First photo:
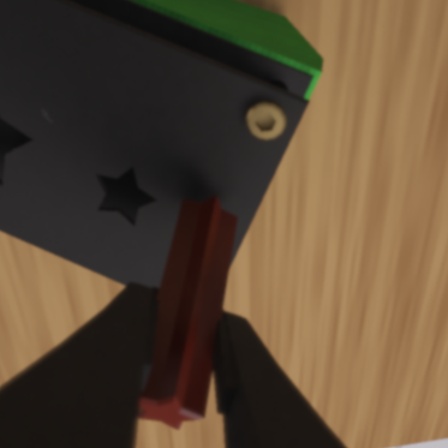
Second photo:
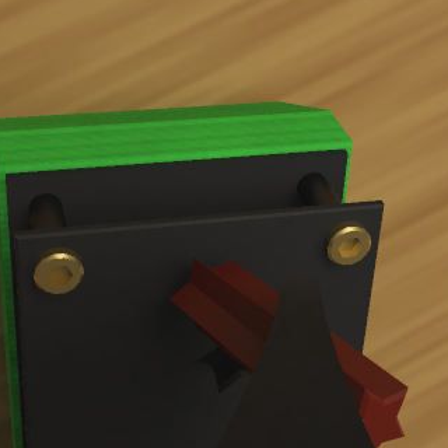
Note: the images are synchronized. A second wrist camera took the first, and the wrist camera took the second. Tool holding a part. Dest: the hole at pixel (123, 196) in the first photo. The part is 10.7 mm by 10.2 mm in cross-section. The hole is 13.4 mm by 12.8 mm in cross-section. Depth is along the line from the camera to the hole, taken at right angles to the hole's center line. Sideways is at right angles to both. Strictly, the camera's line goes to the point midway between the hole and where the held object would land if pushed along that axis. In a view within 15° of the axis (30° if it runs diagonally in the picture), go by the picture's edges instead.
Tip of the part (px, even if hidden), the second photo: (203, 287)
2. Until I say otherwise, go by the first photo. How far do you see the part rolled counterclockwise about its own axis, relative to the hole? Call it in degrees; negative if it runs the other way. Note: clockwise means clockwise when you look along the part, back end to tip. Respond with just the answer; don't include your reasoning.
0
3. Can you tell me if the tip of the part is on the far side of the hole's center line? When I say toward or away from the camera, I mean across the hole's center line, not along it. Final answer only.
No
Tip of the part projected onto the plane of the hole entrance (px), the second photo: (197, 272)
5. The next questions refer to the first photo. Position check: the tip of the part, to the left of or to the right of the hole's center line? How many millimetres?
15.6 mm right
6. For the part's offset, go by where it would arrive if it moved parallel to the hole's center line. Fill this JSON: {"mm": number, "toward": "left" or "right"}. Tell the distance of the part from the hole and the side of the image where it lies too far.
{"mm": 15.6, "toward": "right"}
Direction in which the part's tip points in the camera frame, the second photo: [-0.52, -0.34, 0.78]
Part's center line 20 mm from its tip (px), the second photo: (282, 350)
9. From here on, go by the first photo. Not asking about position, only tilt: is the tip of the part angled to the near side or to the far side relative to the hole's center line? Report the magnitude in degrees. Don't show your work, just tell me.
16 deg to the near side
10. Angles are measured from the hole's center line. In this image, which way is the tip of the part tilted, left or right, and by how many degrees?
Left, 10 degrees
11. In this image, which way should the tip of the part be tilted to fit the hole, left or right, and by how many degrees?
Right, 10 degrees
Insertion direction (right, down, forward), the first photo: [0.23, -0.44, 0.87]
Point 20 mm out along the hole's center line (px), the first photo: (84, 248)
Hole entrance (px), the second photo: (235, 358)
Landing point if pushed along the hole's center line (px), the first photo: (212, 202)
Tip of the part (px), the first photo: (208, 212)
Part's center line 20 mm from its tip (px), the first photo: (189, 301)
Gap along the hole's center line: 3.9 mm
